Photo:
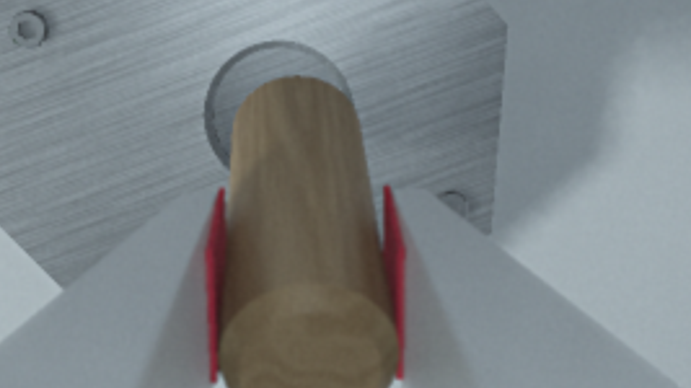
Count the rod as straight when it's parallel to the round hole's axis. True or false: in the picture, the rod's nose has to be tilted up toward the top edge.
False
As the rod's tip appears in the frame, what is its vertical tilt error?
Tip tilted up
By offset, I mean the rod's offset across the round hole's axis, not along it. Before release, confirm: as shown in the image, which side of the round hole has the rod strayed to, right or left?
Right
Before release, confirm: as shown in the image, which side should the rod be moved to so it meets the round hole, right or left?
Left
